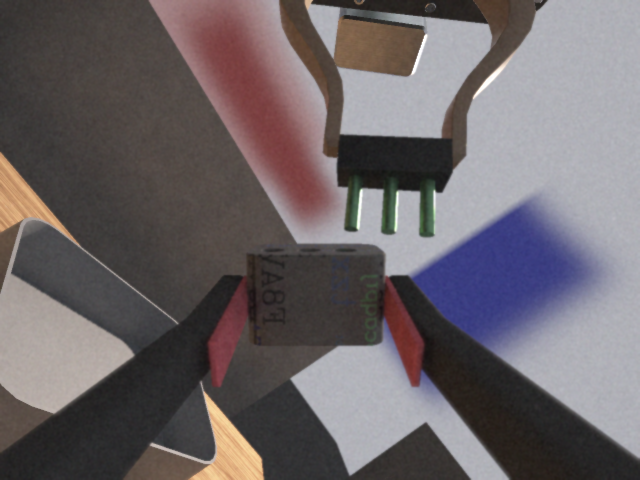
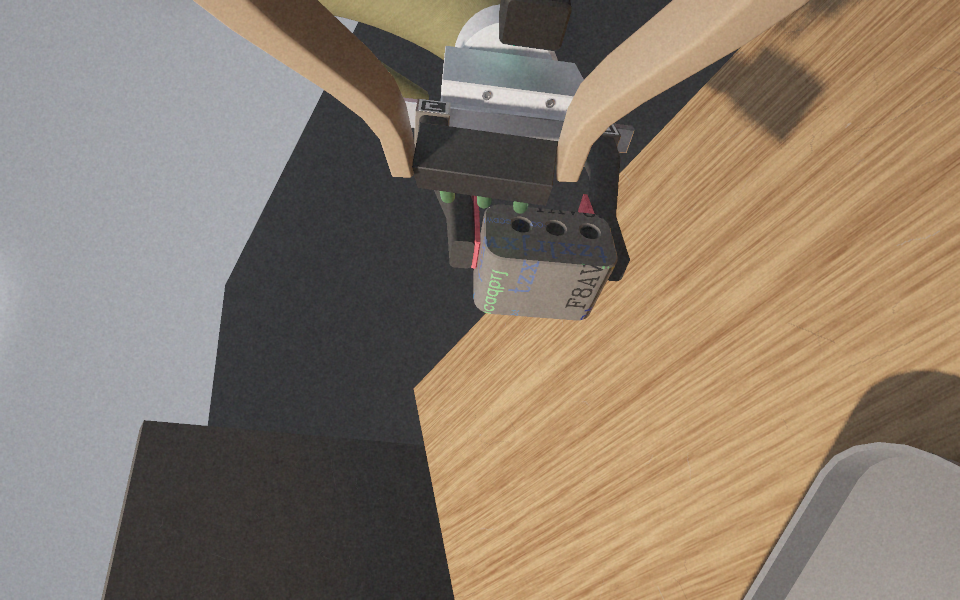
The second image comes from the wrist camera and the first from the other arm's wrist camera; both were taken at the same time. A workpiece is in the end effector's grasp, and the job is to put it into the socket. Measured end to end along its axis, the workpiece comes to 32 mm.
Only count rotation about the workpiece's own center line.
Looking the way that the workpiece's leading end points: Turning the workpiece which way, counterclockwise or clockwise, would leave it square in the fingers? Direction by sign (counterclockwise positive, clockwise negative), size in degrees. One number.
7
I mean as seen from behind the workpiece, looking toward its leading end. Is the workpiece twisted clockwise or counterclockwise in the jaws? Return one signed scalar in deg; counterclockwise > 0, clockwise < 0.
-7
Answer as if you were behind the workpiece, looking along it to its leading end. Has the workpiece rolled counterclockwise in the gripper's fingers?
no
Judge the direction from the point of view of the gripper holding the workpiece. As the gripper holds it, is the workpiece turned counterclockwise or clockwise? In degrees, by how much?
7° clockwise
